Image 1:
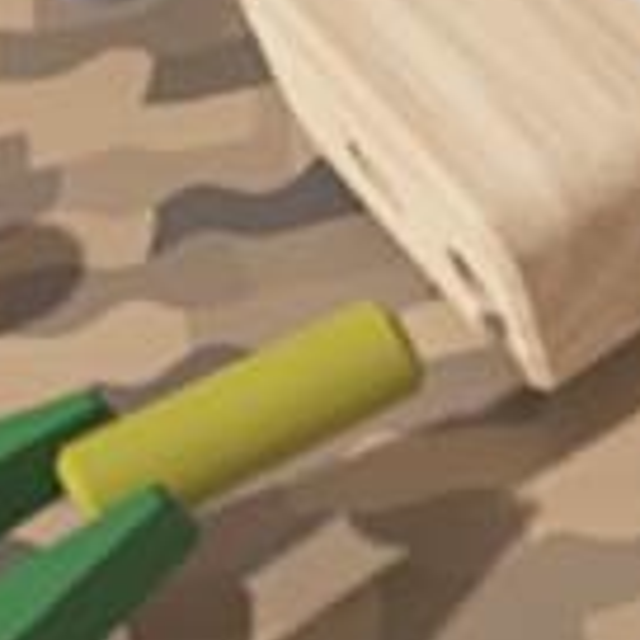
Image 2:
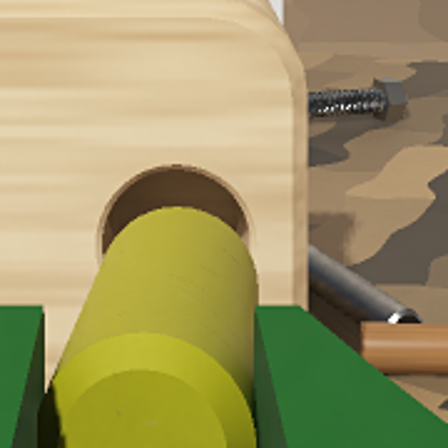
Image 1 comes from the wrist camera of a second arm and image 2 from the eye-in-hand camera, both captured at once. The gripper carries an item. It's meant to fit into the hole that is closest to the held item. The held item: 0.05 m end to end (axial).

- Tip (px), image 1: (405, 341)
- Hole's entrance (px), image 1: (477, 294)
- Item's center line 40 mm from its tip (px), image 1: (149, 470)
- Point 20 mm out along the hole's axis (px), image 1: (365, 365)
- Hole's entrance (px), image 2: (176, 245)
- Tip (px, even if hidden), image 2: (179, 283)
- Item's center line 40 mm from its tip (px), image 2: (151, 411)
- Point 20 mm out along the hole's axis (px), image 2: (179, 306)
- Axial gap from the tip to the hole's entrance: 13.1 mm
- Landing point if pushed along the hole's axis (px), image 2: (177, 245)
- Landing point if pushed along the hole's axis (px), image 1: (477, 294)

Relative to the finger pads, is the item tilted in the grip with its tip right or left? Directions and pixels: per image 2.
Right

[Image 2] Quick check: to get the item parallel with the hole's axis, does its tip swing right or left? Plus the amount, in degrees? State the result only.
Left, 4 degrees

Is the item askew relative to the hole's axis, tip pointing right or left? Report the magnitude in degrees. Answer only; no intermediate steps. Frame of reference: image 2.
Right, 4 degrees

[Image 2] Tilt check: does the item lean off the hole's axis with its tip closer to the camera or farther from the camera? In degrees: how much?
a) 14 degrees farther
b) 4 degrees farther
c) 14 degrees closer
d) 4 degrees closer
b

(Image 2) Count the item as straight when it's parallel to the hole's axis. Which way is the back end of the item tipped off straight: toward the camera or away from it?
The back end is tipped toward the camera.
